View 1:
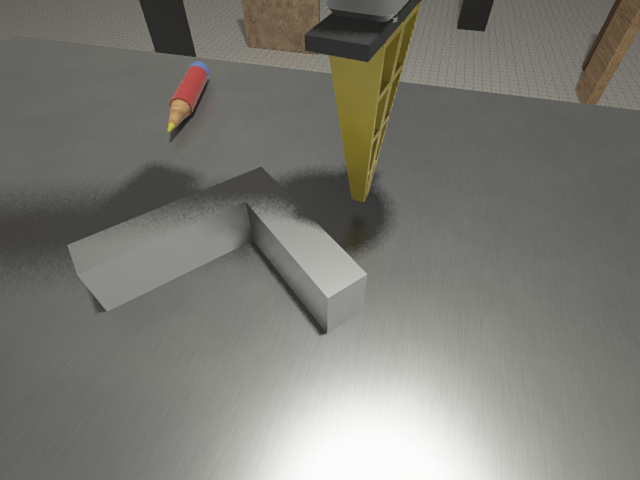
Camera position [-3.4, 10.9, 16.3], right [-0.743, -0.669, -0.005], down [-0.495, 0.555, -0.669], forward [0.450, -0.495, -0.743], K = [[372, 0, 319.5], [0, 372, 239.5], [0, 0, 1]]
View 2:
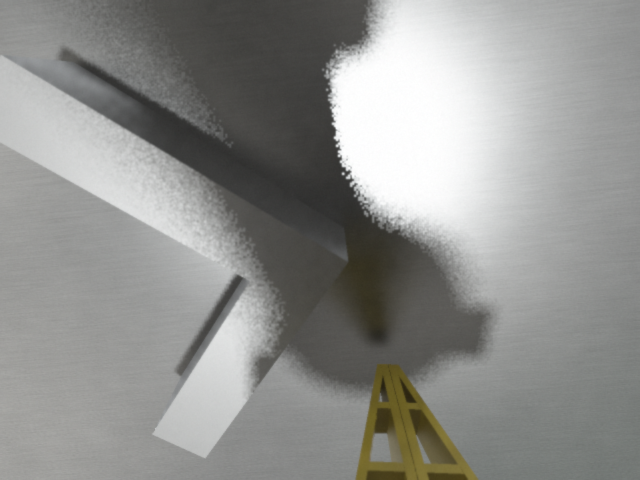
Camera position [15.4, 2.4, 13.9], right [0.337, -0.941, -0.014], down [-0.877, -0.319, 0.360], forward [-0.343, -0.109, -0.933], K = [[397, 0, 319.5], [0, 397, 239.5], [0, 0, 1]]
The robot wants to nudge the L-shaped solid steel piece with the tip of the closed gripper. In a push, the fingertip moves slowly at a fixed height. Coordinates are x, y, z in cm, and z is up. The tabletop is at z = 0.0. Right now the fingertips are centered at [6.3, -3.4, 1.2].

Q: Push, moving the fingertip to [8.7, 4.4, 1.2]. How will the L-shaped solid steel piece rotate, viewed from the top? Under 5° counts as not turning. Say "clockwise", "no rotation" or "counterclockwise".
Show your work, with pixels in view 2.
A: The push goes from [386, 372] to [208, 257].
In view 2, it goes mostly left.
The center of mass is at [210, 261]. Projected to the push's height, it's at [213, 256].
The push's line passes through the center of mass.
Pushing left, through the center of mass, slides it with almost no turn.
Answer: no rotation
